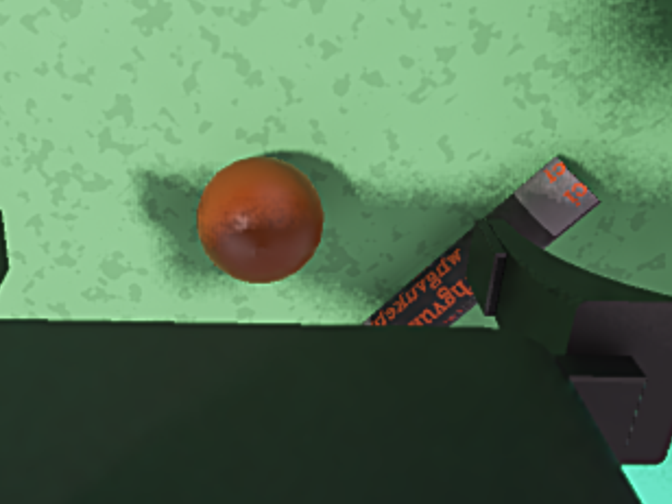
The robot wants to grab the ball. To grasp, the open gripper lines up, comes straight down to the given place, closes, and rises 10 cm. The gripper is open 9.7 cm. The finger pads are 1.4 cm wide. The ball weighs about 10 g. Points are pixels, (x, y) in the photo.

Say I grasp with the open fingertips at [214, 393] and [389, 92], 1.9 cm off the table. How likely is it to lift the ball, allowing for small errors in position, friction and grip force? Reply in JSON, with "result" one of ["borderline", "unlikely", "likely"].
{"result": "borderline"}
